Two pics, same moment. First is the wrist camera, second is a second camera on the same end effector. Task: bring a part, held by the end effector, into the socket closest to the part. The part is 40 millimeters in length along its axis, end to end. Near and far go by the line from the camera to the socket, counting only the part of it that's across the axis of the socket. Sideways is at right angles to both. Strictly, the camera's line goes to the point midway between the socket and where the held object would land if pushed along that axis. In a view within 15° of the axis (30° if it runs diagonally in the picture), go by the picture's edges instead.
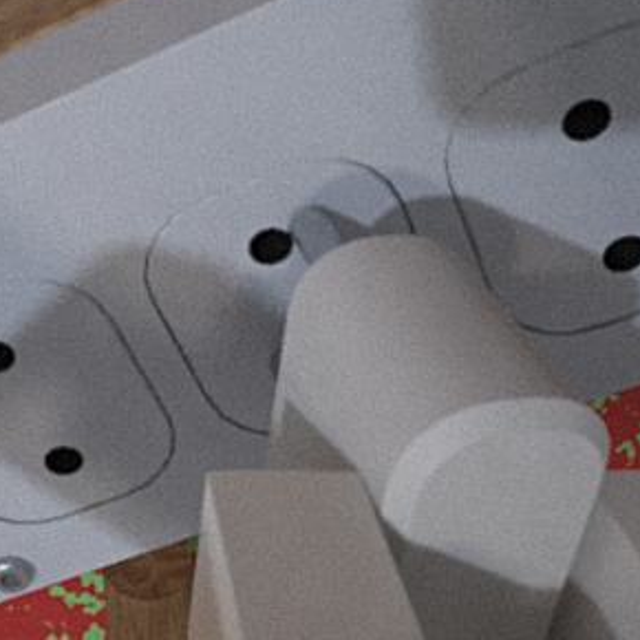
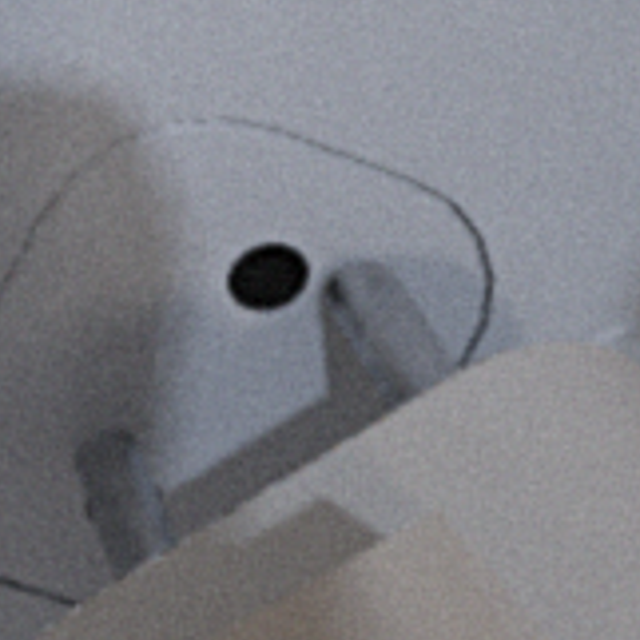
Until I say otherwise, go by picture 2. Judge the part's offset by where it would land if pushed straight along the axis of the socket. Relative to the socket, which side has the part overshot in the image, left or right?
Right
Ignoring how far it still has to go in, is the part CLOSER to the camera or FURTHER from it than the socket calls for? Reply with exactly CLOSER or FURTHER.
CLOSER
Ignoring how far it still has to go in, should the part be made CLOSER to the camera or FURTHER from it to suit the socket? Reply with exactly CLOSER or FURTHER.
FURTHER
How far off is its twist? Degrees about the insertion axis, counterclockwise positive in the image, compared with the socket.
-27
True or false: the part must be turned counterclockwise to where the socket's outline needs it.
True
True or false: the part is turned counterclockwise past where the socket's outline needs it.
False
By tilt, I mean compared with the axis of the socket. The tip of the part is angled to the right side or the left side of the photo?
It is angled to the left side.
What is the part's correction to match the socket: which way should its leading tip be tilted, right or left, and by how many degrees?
Right, 2 degrees
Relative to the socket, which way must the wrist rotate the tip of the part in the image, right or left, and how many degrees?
Right, 2 degrees
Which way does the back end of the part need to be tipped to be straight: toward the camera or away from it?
The back end needs to be tipped toward the camera.
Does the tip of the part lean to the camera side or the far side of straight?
It leans to the camera side, by 6°.
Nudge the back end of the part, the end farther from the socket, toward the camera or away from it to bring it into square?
Toward the camera
